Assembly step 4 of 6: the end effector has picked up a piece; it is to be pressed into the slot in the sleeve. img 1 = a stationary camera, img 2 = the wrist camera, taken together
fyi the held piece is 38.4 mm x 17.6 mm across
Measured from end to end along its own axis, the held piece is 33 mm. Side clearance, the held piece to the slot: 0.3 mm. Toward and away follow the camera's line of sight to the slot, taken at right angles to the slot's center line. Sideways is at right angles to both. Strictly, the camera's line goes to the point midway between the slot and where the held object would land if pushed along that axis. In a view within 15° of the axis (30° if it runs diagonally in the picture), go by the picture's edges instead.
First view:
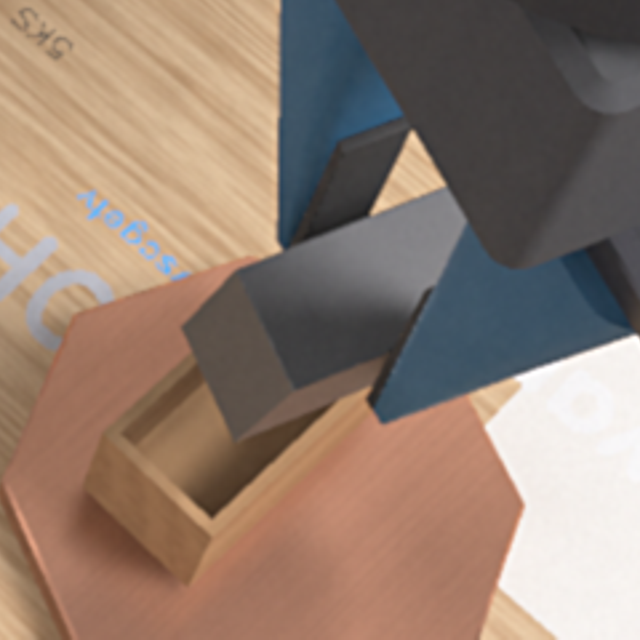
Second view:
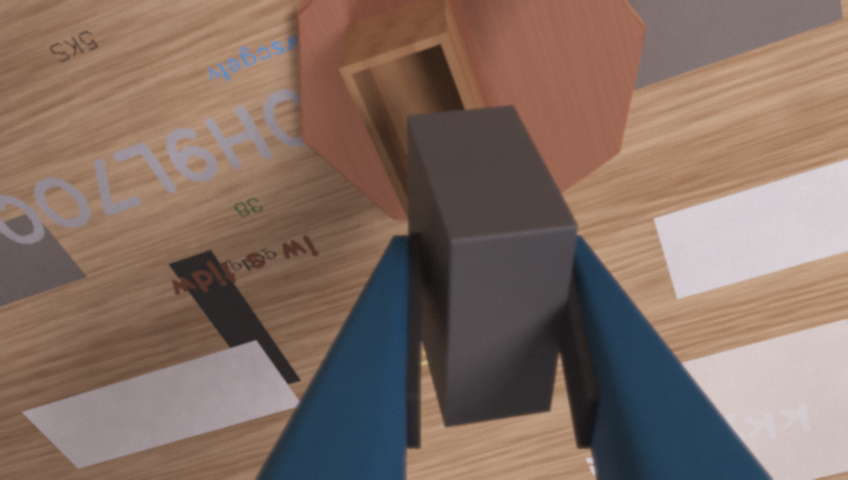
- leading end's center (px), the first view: (328, 335)
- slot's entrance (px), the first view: (254, 393)
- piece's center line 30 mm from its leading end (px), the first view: (388, 283)
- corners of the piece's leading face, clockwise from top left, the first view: (180, 327), (420, 231), (475, 344), (233, 443)
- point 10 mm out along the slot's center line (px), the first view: (268, 366)
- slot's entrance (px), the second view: (429, 142)
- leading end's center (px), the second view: (457, 204)
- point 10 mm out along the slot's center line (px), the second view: (430, 168)
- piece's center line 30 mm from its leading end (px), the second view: (501, 322)
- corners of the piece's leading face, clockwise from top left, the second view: (406, 114), (512, 104), (499, 279), (408, 291)
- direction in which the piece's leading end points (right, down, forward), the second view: [-0.19, -0.62, 0.76]
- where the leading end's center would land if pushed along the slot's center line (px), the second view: (452, 127)
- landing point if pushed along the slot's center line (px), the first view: (290, 412)
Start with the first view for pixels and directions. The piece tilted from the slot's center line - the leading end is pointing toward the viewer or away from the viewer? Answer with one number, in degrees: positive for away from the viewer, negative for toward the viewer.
9
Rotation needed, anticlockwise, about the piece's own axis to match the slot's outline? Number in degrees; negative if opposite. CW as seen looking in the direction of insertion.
20
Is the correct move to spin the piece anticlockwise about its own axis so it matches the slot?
yes
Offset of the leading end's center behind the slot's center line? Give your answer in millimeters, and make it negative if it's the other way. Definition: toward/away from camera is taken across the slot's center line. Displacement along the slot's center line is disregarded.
-0.2
